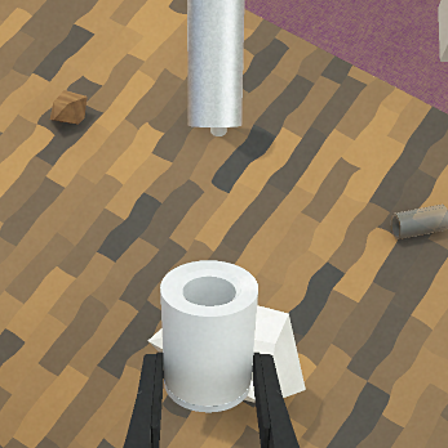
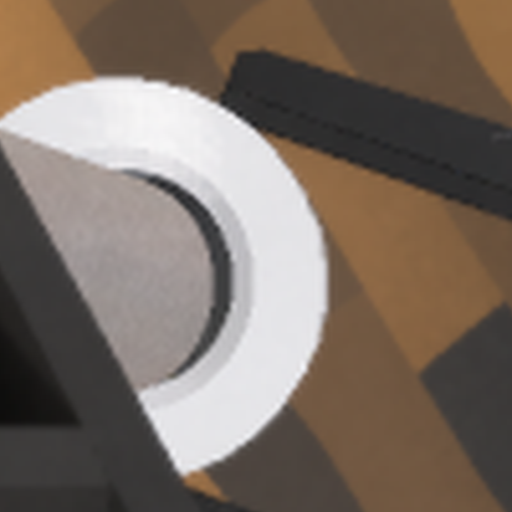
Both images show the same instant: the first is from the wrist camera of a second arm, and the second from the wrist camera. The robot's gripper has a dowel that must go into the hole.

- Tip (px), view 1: (214, 125)
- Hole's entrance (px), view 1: (209, 287)
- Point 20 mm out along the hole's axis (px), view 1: (210, 201)
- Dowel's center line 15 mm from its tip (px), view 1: (215, 30)
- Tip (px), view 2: (108, 285)
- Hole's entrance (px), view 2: (121, 278)
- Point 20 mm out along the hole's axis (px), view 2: (94, 279)
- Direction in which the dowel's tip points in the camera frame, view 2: [0.45, 0.25, 0.86]
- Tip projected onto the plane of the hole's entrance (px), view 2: (154, 283)
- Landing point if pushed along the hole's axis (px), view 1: (211, 291)

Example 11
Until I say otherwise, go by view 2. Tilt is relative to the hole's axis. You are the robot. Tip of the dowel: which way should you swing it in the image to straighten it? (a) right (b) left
b

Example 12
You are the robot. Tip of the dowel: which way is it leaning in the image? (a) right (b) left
a

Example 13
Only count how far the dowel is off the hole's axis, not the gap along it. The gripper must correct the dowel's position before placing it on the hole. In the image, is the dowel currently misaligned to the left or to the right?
To the right

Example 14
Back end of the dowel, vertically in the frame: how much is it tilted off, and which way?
6.0°, up

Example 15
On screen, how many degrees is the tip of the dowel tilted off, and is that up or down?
6.0°, down
